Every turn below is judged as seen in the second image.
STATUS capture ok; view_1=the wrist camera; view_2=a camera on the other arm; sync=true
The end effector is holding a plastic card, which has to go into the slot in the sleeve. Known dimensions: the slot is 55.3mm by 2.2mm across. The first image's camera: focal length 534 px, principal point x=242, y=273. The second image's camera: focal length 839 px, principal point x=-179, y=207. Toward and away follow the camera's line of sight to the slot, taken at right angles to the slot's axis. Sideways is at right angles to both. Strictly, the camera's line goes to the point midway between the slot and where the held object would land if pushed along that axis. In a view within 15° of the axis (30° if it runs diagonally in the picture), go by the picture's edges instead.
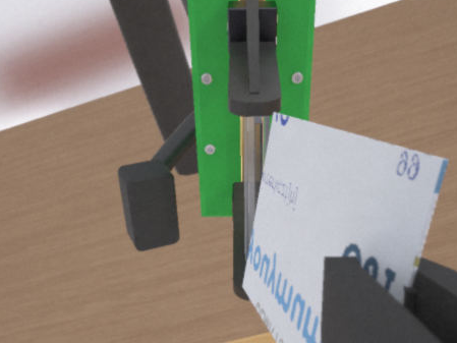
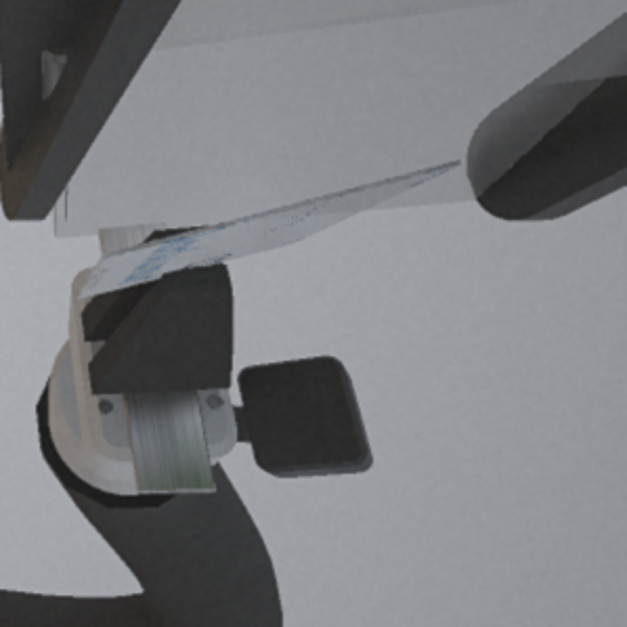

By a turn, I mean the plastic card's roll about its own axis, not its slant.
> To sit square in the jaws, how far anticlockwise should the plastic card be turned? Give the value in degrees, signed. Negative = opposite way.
-10
